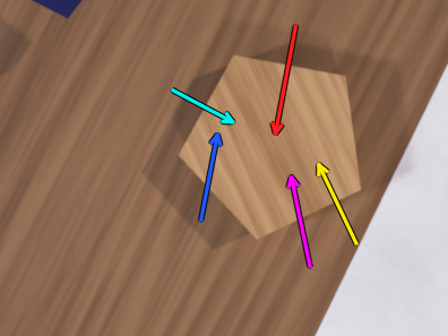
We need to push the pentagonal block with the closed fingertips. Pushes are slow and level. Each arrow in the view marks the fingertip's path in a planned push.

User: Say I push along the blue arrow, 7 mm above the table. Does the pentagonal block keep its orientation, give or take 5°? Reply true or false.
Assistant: false
